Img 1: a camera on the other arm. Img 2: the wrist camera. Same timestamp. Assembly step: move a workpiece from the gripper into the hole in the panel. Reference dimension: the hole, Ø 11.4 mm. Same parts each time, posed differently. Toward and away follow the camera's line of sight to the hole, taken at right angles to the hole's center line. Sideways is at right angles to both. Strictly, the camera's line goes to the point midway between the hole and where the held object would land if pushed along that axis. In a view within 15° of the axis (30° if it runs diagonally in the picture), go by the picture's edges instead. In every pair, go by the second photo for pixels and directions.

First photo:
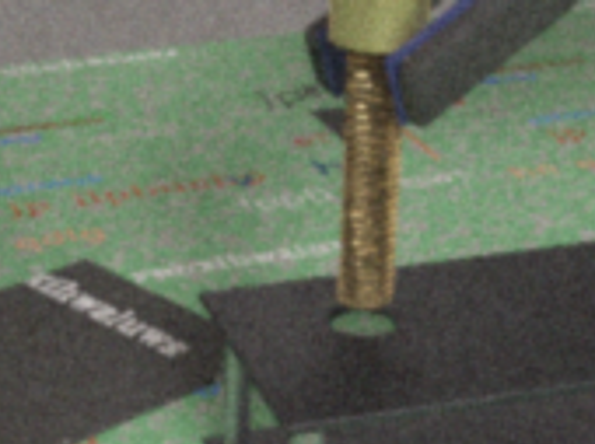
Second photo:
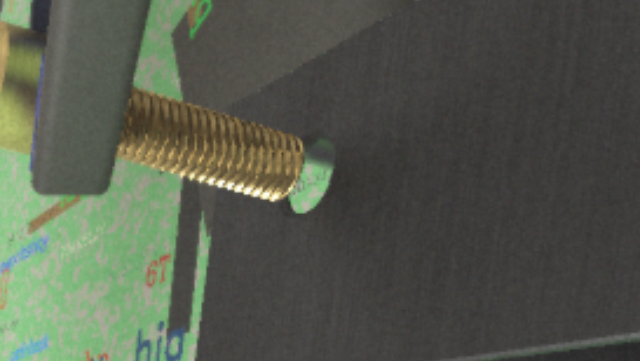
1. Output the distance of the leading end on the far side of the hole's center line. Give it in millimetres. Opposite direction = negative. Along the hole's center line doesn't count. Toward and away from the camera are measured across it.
0.0
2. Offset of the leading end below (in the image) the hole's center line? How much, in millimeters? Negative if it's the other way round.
0.0
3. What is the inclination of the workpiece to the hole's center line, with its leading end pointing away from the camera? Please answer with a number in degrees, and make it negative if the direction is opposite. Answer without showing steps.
0.0

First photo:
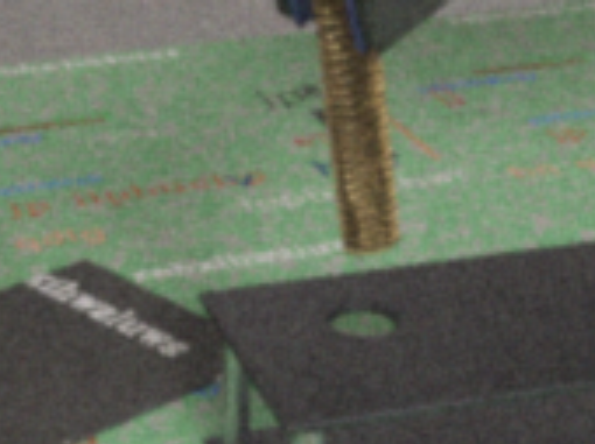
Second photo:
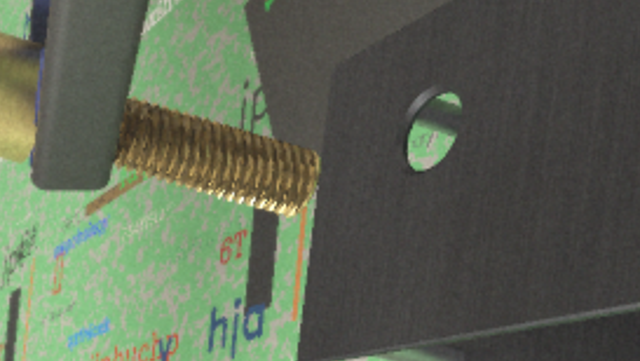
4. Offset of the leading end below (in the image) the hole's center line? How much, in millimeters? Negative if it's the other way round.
11.9
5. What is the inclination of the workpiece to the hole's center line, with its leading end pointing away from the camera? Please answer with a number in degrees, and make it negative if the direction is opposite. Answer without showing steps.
-9.2

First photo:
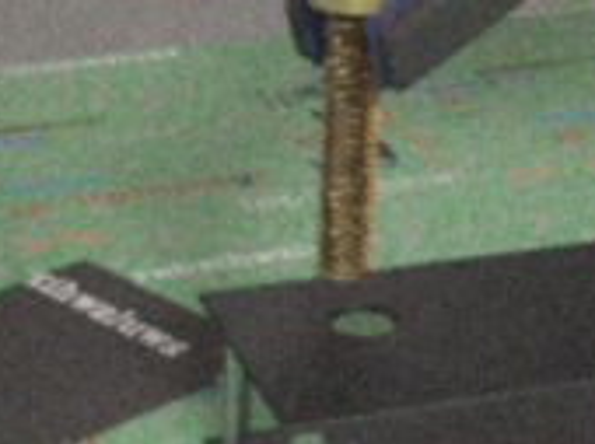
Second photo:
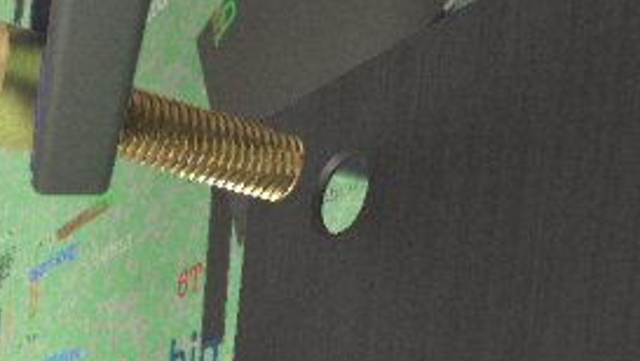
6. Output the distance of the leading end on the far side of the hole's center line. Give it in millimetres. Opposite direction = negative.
4.3
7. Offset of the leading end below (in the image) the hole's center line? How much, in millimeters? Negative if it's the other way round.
-1.8
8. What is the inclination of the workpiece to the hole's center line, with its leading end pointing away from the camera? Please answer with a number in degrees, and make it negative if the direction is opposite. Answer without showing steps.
1.0

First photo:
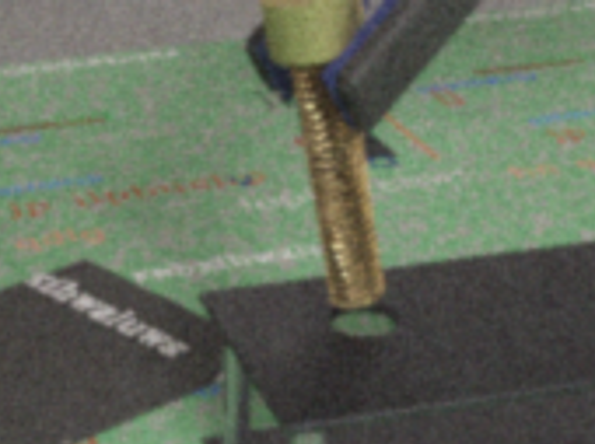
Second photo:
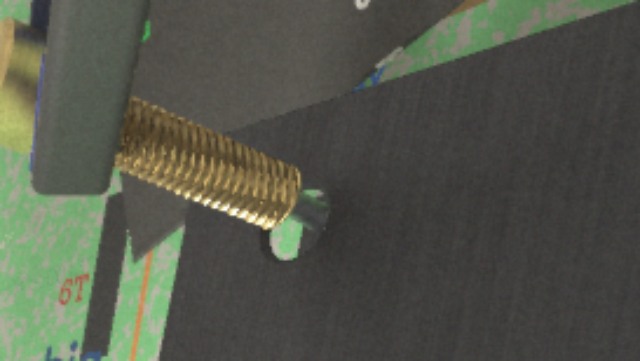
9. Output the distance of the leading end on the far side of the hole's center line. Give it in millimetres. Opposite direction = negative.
1.6
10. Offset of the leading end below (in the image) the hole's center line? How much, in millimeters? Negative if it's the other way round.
-2.1
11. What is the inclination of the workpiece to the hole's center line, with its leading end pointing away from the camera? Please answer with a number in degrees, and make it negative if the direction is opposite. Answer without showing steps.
-10.7

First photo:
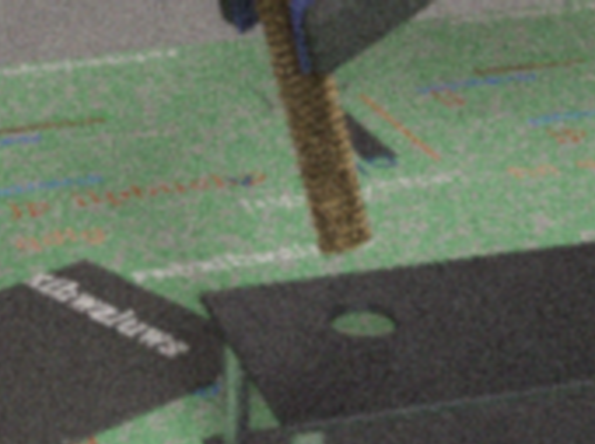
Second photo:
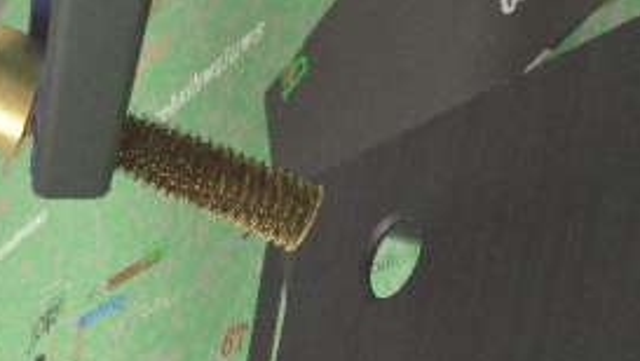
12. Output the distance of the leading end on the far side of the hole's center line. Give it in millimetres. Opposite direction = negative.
3.8
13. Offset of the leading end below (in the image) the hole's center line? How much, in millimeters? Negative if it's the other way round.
-1.5
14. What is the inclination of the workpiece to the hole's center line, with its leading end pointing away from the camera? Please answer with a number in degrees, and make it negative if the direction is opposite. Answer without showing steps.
-17.0

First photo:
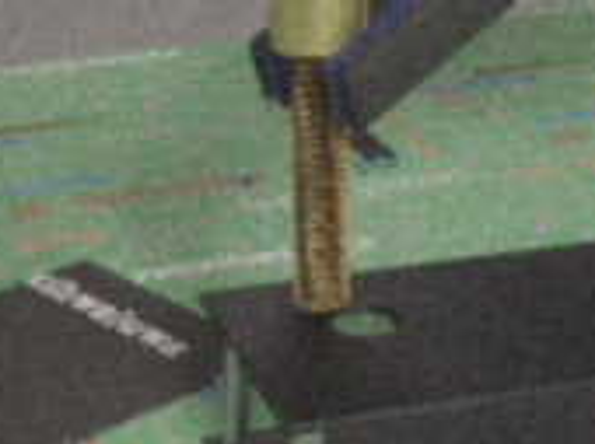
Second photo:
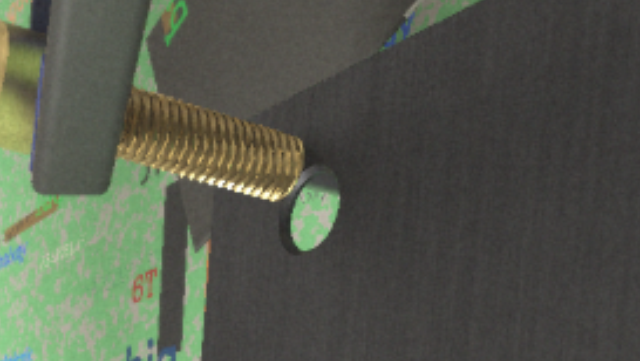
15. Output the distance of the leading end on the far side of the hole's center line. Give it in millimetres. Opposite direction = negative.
7.7
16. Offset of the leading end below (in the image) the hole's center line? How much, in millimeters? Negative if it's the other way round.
-5.0
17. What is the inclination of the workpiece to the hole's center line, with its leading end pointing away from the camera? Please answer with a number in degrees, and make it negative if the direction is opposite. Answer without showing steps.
-2.6
